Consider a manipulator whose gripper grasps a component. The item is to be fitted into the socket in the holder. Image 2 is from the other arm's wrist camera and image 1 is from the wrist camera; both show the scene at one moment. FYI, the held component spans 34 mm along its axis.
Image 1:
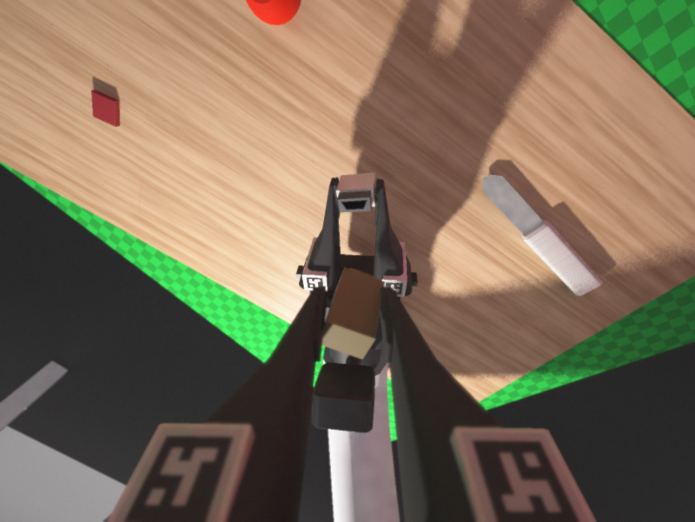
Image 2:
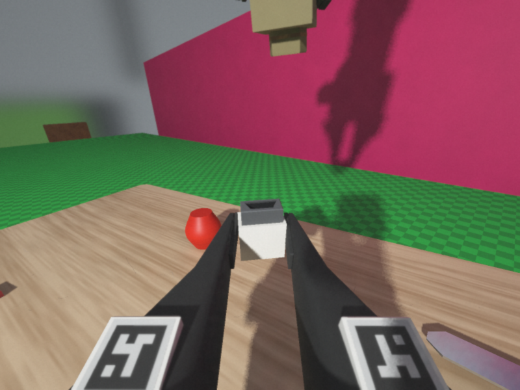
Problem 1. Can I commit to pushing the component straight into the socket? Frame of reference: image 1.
Not yet. Swing the component's back end 5.5° right, pivoting on its tip. Roll it 23.6° counterclockwise, as seen from its back end. Move the component 0.87 cm left and 0.11 cm away from the camera. Then push it straight in.
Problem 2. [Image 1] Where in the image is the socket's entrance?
(354, 205)
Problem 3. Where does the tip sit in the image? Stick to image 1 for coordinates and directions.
(362, 275)
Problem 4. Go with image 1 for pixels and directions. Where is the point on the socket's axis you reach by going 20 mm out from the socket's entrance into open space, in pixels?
(351, 224)
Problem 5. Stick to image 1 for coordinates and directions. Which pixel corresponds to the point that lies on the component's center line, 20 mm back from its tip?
(353, 310)
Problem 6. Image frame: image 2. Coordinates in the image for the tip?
(287, 54)
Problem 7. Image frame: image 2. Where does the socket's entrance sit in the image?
(261, 204)
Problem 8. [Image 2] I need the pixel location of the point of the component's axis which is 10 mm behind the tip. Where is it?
(285, 16)
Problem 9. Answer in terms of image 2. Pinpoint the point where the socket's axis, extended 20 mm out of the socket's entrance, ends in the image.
(260, 165)
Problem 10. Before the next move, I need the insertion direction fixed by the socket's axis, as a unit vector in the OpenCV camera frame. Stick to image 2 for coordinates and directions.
[0.00, 0.86, 0.52]
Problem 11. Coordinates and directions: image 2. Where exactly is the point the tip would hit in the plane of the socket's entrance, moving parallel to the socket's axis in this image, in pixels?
(279, 204)
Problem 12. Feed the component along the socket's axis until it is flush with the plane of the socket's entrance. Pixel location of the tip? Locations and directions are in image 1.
(369, 205)
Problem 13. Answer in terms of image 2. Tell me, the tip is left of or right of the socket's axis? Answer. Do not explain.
Right
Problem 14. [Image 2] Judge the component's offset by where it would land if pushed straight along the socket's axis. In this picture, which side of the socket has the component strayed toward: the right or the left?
It has strayed toward the right.
